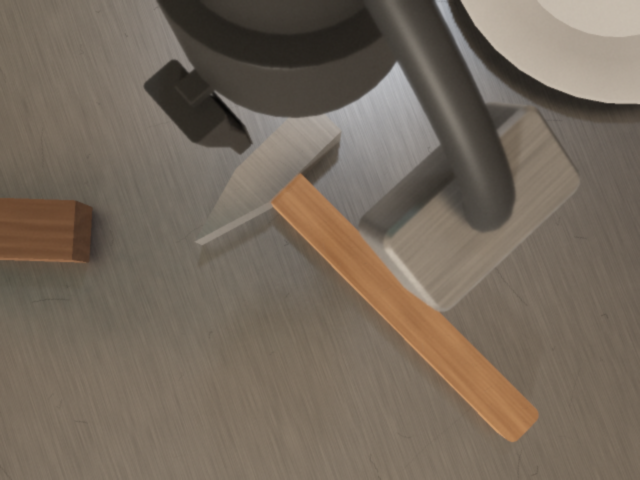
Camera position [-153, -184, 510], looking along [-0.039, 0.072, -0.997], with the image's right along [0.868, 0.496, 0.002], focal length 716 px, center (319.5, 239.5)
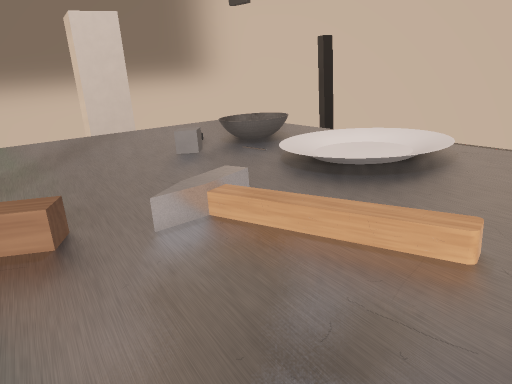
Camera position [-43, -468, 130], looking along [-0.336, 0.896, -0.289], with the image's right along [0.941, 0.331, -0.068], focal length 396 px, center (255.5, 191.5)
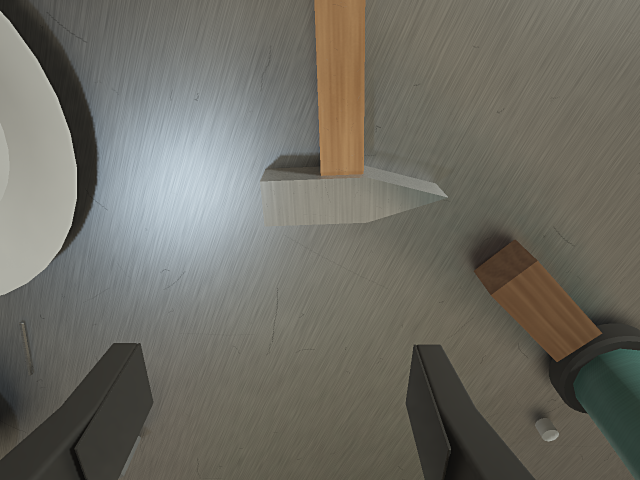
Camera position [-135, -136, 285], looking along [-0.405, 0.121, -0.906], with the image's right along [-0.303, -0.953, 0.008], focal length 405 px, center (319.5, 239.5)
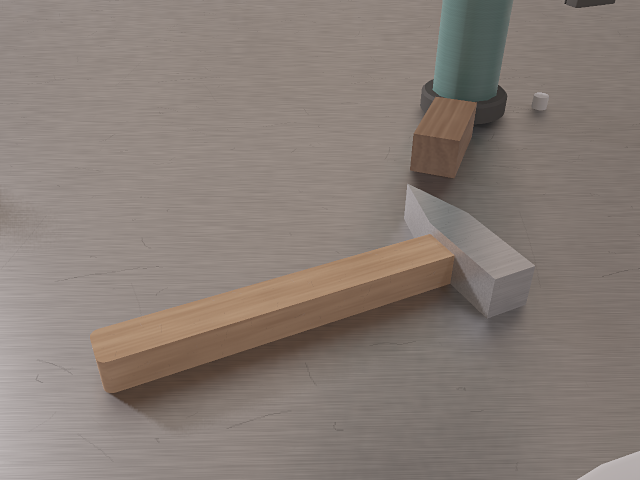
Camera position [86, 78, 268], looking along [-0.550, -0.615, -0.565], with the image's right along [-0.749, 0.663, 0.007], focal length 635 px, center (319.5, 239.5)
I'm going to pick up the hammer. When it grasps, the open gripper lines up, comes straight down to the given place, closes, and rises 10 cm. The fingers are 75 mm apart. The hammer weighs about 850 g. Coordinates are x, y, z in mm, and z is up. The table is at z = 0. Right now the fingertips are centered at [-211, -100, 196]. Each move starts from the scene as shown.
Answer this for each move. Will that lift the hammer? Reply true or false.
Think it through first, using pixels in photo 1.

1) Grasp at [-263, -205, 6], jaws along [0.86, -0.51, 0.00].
Open fingertips: [143, 201] and [194, 293]
Their height above the table: 6 mm
Way in: clear.
Between the pads: nothing. They close 9 mm to the side of it.
Answer: false

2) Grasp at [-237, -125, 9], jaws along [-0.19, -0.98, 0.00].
Open fingertips: [222, 207] and [292, 127]
Their height above the table: 9 mm
Way in: a finger hits the hammer at [229, 213].
Answer: false
